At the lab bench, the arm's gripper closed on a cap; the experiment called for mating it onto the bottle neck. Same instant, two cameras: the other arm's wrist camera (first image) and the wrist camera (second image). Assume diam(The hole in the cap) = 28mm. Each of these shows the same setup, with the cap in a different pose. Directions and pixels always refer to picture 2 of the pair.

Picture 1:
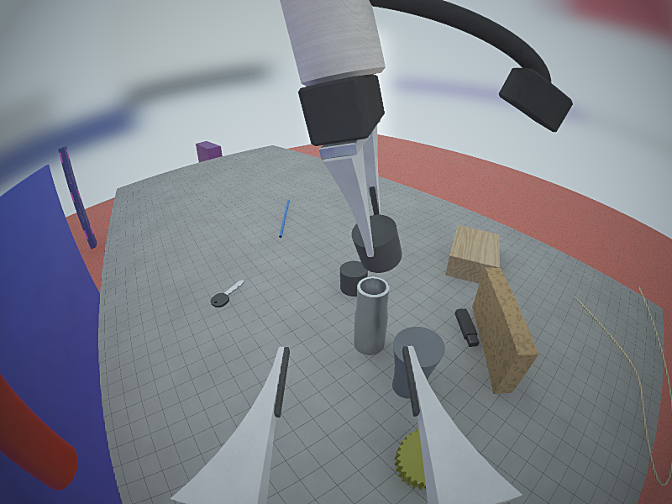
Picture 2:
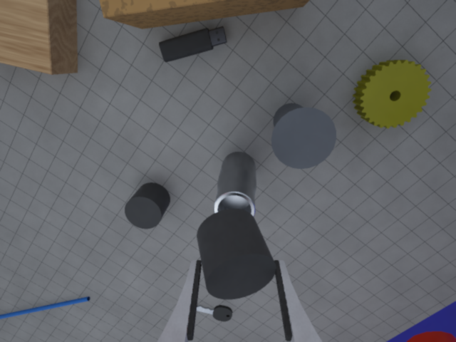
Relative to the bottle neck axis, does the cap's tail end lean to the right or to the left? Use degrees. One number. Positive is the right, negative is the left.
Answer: +19

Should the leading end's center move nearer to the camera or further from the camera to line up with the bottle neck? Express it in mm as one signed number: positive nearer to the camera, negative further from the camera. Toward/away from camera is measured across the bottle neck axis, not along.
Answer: -4

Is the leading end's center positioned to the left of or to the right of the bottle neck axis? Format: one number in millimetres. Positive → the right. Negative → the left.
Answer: -3

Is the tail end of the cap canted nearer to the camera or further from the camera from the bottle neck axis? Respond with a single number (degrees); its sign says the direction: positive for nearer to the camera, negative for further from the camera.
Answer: -10
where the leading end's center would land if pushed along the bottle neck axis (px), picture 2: x=230, y=204

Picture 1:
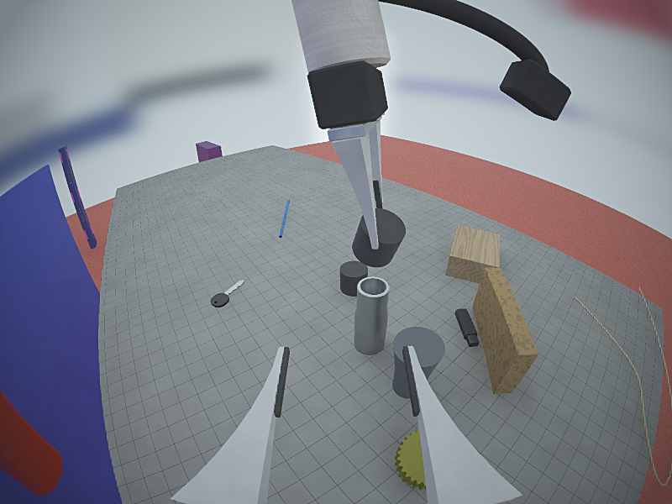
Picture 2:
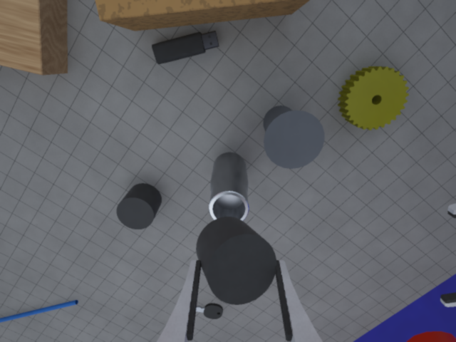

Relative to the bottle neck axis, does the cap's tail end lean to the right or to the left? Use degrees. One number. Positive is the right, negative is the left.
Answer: +17

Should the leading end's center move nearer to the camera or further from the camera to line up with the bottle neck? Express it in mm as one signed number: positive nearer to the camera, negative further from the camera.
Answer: +2

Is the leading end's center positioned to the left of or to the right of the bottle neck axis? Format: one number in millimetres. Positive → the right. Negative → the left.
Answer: -1

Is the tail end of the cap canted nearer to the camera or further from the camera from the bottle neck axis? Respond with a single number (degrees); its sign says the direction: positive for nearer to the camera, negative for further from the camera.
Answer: +17
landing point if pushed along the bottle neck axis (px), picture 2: x=226, y=212

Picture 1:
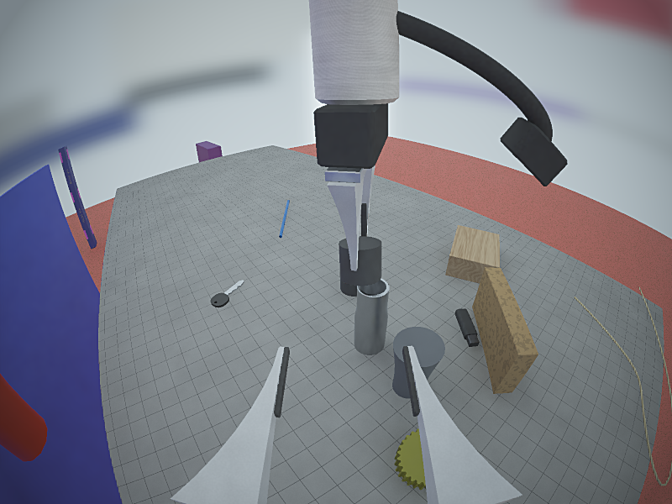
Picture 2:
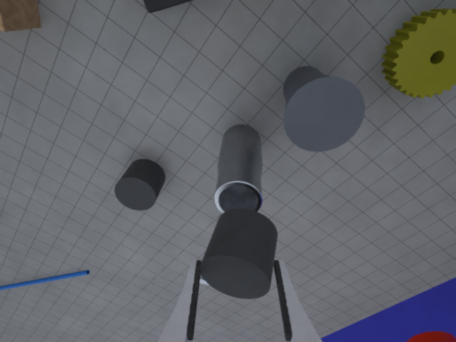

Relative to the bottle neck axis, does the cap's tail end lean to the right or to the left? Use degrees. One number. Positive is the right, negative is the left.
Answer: -11

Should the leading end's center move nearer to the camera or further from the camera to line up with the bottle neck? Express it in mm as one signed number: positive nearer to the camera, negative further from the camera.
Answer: +10

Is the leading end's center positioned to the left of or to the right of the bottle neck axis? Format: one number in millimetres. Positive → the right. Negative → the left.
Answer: +5

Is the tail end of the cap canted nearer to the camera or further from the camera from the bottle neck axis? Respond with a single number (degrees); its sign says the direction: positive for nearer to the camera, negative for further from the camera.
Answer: -4
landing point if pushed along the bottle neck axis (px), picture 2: x=247, y=215
